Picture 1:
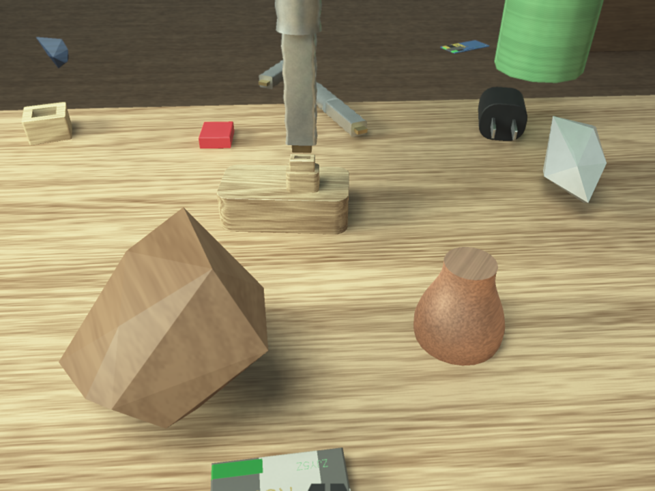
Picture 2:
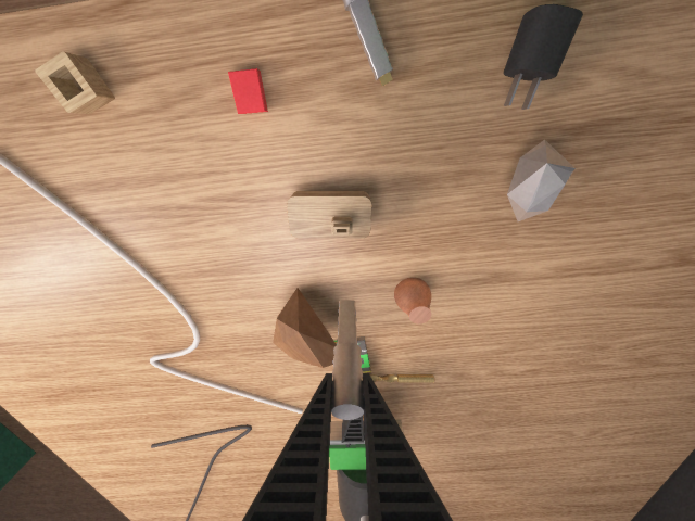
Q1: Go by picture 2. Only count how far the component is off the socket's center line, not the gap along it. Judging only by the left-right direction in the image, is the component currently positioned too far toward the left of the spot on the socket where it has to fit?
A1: No
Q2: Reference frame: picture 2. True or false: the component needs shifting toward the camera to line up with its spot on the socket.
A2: True
